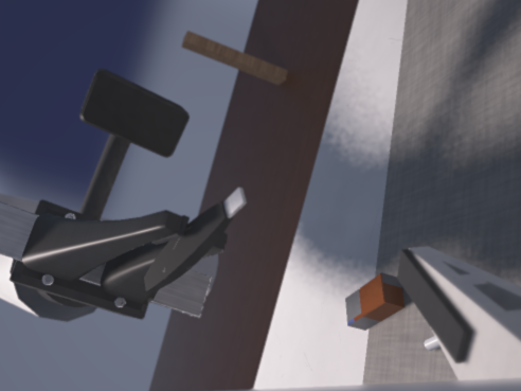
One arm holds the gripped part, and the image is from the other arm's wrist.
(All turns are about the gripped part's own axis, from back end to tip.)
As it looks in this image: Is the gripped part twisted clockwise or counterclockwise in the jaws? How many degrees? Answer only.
18 deg counterclockwise
